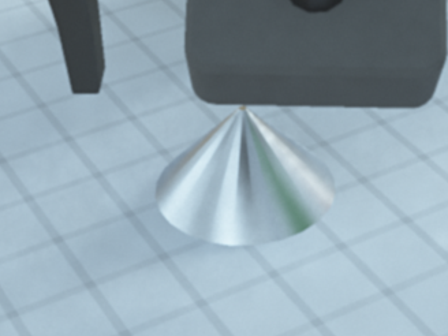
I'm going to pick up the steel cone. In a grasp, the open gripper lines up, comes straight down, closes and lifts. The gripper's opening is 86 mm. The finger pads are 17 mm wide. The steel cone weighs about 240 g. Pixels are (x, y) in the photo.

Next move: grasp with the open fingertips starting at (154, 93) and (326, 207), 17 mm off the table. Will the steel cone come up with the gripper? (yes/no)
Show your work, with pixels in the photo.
Way in: clear.
The fingers overlap it by 15 mm from their tips.
They meet a corner or a slope.
That's too steep for friction to hold.
Answer: no
